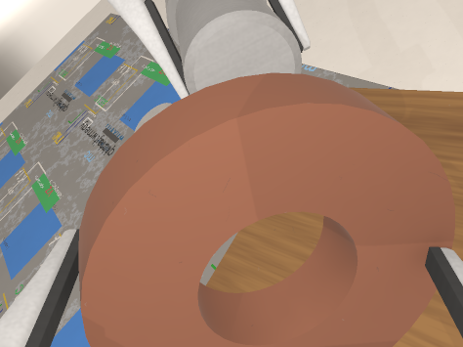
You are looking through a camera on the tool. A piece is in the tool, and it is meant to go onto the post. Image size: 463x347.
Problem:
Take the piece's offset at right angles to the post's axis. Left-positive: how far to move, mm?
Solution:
-8.7 mm
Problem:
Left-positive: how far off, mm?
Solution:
8.7 mm
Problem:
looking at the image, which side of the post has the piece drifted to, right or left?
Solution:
left
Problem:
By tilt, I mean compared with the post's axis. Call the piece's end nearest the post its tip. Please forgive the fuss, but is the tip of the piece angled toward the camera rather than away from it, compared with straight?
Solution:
Yes
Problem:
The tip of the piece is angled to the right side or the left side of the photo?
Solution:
It is angled to the left side.
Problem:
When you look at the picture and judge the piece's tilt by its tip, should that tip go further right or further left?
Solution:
The tip should go further right.
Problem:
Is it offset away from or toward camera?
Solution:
Away
